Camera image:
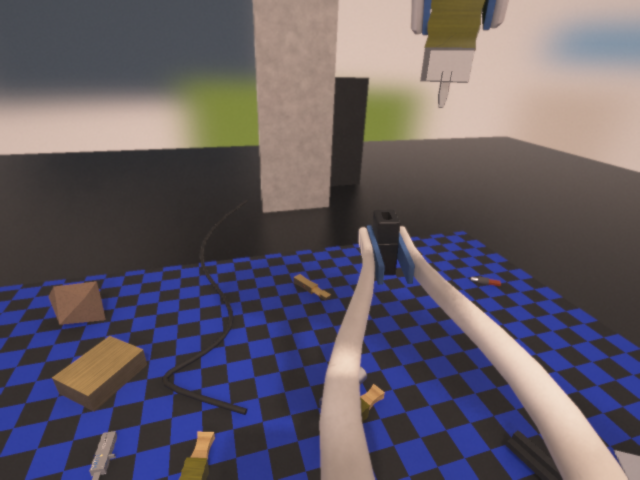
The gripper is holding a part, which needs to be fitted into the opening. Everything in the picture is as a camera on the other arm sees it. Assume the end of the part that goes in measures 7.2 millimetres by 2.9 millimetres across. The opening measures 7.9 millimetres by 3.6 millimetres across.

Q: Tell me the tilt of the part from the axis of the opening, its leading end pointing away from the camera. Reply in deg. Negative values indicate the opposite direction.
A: -2
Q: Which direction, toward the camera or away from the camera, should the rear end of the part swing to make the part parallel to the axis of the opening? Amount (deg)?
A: 2 degrees toward
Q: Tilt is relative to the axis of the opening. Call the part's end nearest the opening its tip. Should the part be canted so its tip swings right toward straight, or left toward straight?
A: Right
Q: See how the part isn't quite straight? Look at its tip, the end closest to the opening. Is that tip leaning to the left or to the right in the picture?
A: Left
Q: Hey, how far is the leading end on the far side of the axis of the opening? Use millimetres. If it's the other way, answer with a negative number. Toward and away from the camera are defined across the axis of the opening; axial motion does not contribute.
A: +4.5
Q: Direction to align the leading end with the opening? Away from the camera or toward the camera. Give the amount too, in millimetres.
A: 4.5 mm toward
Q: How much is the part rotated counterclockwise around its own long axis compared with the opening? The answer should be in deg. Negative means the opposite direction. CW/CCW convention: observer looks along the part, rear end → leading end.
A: -22
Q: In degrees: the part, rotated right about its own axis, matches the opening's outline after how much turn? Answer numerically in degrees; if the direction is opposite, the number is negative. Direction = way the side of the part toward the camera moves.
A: +22
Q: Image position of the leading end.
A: (441, 107)
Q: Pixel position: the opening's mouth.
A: (386, 215)
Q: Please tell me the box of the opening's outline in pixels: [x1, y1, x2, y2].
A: [380, 211, 392, 219]
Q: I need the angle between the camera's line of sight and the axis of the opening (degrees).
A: 67
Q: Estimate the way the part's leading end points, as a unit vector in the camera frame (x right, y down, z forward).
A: [-0.02, 0.90, 0.44]
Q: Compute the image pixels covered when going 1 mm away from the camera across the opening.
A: 1.0
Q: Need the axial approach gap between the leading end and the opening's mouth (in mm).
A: 39.4
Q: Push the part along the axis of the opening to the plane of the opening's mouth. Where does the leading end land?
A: (427, 214)
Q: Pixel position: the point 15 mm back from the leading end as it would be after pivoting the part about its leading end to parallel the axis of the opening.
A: (447, 58)
